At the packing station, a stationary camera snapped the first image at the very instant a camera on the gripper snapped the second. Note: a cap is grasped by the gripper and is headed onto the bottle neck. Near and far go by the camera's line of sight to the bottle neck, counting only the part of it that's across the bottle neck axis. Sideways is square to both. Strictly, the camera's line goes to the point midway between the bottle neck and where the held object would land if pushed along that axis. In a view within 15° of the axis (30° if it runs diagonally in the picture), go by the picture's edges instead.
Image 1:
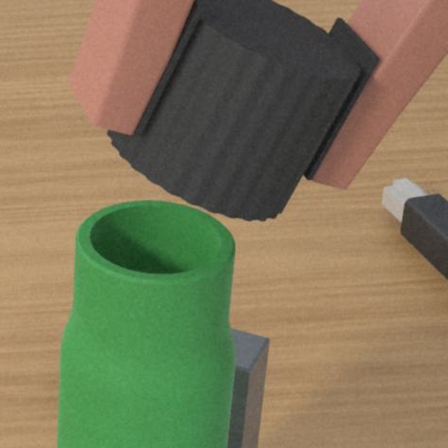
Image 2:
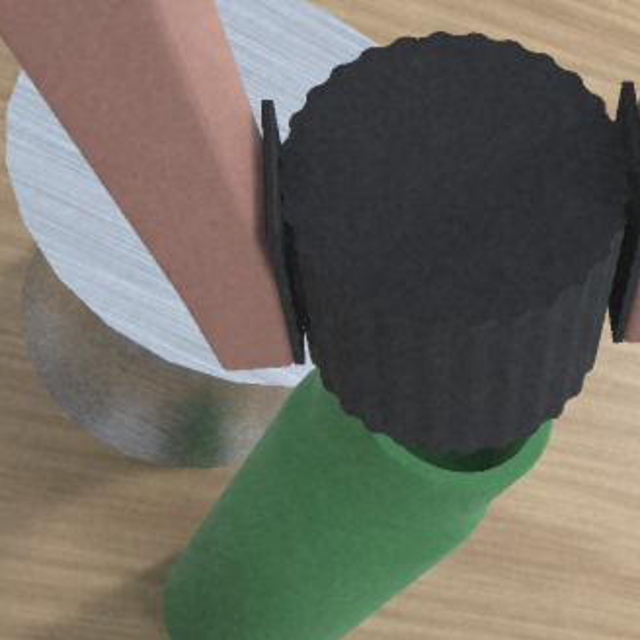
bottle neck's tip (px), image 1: [155, 238]
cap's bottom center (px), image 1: [195, 165]
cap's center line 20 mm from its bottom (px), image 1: [241, 76]
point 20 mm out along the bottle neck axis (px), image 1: [161, 149]
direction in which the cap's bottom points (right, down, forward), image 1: [-0.37, 0.82, 0.43]
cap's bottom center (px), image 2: [453, 319]
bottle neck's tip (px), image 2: [454, 385]
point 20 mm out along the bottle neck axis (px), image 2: [514, 321]
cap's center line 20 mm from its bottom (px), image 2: [454, 229]
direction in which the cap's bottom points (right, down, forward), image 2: [-0.05, 0.40, 0.92]
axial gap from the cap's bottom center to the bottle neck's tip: 16 mm
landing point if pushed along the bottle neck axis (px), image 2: [408, 372]
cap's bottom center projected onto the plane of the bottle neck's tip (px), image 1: [189, 237]
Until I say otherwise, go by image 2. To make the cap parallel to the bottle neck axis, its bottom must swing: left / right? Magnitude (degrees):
18° left
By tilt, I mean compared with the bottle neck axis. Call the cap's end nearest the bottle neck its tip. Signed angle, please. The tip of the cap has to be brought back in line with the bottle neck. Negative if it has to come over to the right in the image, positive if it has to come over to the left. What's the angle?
18°
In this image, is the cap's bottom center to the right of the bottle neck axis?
no
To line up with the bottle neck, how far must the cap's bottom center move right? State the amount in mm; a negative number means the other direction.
6
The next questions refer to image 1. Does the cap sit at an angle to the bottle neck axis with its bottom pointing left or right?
left
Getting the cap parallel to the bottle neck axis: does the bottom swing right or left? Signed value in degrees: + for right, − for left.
21
